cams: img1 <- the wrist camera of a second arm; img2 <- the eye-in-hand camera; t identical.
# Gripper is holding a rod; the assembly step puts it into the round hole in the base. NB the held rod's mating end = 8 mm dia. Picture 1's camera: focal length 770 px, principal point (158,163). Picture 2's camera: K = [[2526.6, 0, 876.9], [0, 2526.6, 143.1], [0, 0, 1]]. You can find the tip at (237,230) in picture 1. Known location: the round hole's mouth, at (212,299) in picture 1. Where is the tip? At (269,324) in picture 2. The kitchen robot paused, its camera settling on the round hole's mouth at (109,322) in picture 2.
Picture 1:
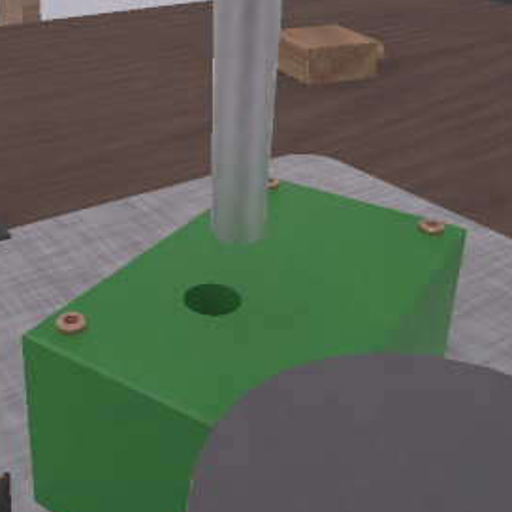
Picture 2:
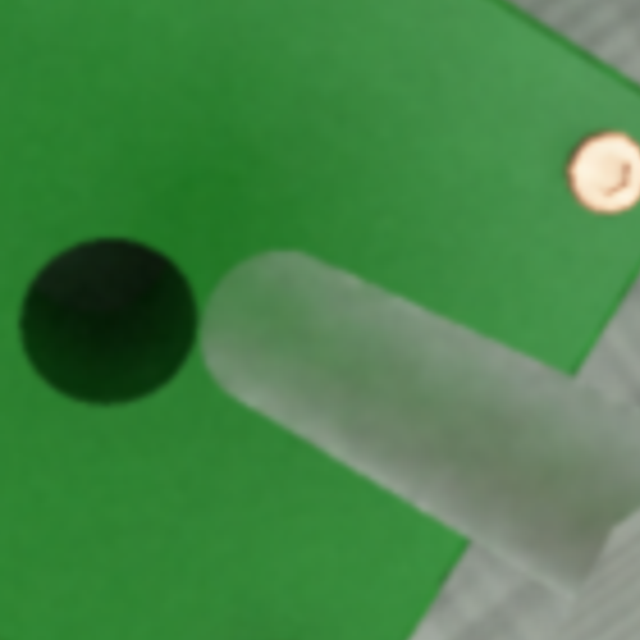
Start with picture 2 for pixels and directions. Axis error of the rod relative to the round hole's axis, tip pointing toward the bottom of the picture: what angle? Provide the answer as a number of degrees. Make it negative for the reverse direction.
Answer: -2
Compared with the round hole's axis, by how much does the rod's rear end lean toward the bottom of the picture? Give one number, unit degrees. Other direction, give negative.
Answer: 2
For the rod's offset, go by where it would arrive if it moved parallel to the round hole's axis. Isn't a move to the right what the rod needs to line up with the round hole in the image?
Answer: No
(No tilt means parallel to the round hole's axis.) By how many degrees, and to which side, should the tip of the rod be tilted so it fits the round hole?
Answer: 17° to the right
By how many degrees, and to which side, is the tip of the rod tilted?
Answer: 17° to the left
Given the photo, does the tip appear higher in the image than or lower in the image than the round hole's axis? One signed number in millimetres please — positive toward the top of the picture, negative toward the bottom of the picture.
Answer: 3.0
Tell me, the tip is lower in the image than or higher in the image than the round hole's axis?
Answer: higher
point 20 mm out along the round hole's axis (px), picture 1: (216,190)
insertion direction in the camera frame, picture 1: [0.00, 0.92, 0.39]
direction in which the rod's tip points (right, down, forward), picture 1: [0.04, 0.77, 0.64]
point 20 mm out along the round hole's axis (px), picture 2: (124,406)
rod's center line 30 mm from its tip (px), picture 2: (553,474)
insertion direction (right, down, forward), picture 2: [-0.32, -0.14, 0.94]
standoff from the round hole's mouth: 16.9 mm
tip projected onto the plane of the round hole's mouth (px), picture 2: (241,262)
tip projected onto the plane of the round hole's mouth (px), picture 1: (233,325)
